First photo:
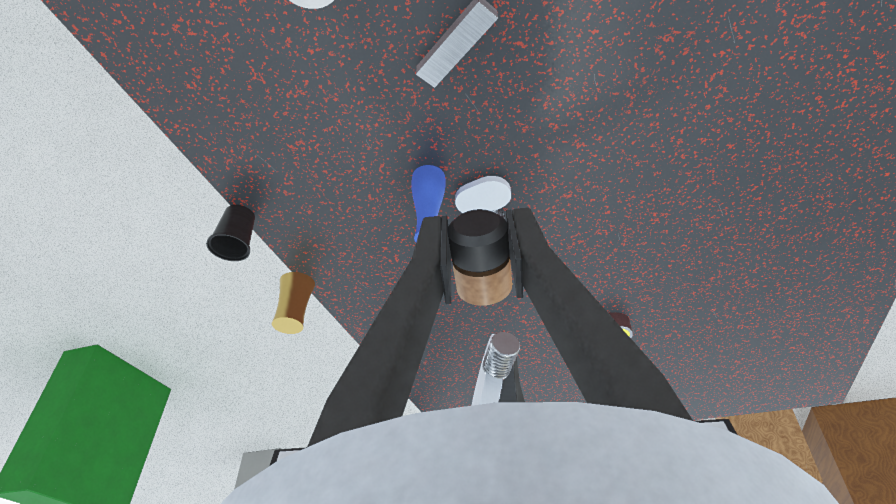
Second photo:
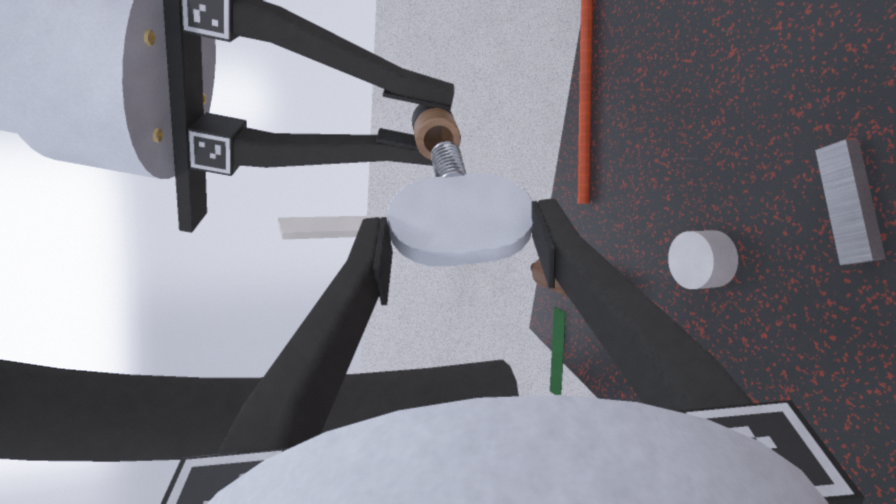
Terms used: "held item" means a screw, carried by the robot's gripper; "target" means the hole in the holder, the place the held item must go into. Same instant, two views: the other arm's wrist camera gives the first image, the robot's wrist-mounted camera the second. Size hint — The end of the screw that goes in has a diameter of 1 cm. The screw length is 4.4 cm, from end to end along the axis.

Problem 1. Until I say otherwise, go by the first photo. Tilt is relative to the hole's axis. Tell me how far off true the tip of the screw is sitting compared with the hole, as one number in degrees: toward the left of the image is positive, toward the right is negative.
-17°
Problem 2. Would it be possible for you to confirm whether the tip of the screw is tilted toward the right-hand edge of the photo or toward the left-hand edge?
It is tilted toward the right-hand edge.
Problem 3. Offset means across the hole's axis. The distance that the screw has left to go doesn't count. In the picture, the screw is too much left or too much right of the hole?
Too much right
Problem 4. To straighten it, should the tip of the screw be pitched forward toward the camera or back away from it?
The tip should be pitched back away from the camera.
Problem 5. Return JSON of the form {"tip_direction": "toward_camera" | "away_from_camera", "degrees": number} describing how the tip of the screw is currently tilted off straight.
{"tip_direction": "toward_camera", "degrees": 6}
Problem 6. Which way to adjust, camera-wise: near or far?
Far.
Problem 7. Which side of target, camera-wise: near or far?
Near.
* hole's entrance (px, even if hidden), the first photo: (484, 286)
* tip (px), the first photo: (506, 343)
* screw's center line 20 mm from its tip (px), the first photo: (492, 376)
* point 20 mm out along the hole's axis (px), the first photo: (490, 332)
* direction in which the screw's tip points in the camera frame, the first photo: [0.17, -0.71, -0.69]
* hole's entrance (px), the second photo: (438, 140)
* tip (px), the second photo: (445, 152)
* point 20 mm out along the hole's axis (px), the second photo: (445, 161)
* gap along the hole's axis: 2.4 cm
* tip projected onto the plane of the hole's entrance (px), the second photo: (436, 127)
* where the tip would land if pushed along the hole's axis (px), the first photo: (500, 288)
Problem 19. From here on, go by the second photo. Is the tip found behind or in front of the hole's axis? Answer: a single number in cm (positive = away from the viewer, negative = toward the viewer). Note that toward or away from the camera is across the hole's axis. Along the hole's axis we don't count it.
-0.5
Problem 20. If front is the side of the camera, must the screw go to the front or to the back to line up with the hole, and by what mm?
To the back, 5 mm.
